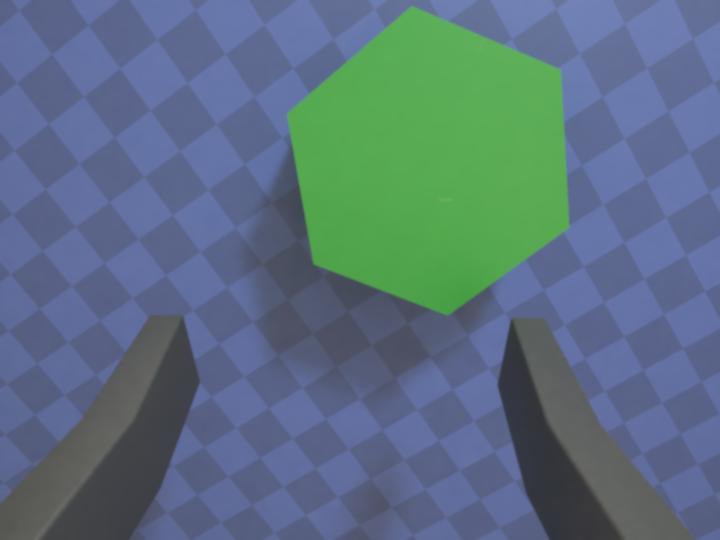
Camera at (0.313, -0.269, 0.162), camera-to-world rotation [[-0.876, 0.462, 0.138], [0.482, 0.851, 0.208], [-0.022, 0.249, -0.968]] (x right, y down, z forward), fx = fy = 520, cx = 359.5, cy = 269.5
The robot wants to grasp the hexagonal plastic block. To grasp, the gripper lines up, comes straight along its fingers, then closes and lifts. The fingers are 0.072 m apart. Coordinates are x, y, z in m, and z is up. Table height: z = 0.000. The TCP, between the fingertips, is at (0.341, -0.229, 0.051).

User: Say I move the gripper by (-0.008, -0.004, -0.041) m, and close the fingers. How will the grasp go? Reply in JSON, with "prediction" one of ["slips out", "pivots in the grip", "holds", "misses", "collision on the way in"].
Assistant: {"prediction": "collision on the way in"}

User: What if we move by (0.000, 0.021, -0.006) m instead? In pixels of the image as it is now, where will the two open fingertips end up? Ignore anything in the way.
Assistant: (245, 408) and (533, 412)

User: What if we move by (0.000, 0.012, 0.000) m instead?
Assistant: (220, 392) and (525, 396)
